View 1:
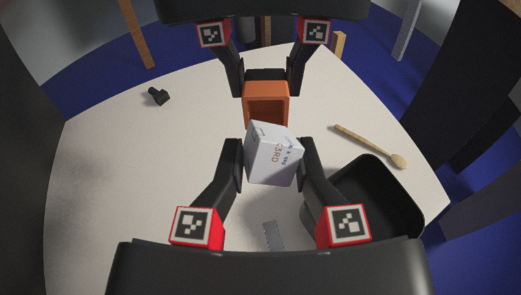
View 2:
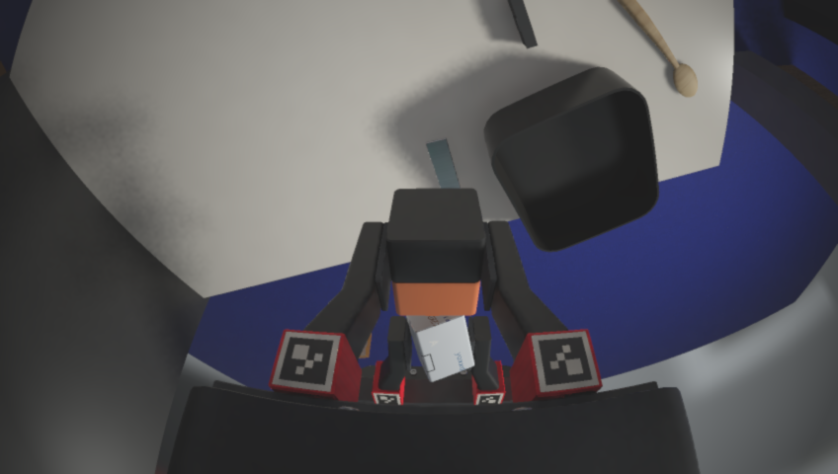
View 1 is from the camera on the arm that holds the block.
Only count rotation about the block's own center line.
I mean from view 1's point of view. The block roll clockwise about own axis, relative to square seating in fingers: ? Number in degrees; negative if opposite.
17
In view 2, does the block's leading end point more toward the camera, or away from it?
toward
